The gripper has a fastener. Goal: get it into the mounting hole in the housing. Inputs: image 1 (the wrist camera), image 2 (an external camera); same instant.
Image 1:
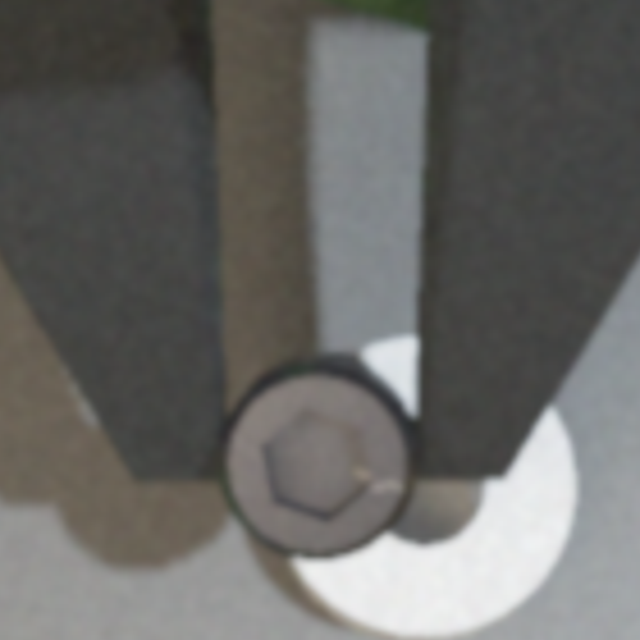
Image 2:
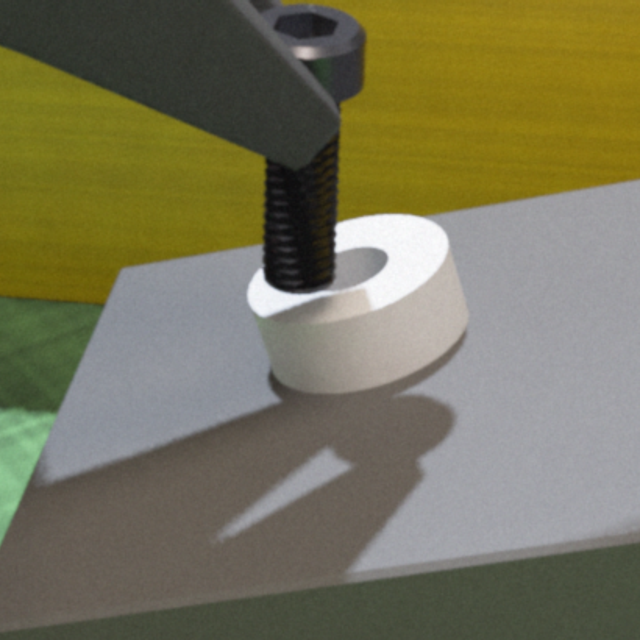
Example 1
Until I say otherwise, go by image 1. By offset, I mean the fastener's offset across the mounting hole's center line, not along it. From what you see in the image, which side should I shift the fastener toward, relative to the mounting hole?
The right
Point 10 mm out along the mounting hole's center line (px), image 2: (312, 161)
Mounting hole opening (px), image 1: (424, 485)
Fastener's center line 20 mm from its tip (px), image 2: (305, 46)
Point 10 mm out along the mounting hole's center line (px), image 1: (433, 457)
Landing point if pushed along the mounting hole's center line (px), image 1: (337, 414)

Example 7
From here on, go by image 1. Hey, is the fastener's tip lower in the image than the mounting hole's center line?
No
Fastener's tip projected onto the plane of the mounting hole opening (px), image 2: (309, 310)
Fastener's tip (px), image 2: (298, 279)

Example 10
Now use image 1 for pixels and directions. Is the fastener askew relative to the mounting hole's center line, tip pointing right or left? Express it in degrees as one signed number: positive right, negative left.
3

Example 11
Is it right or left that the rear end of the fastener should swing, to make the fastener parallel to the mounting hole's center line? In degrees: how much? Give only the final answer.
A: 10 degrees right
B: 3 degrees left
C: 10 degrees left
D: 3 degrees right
D
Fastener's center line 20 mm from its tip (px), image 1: (319, 459)
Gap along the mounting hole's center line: 3 mm

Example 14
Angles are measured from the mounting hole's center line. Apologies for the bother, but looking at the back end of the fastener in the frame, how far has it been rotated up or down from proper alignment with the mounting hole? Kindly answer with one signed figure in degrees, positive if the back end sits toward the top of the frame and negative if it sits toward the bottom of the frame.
-18°
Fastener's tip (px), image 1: (337, 404)
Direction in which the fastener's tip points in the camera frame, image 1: [0.05, -0.25, 0.97]
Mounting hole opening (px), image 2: (347, 268)

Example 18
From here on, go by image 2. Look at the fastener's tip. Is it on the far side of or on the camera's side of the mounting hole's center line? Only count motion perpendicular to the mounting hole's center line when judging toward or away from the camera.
Camera's side

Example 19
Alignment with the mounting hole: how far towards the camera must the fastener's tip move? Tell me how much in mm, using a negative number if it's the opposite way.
-5
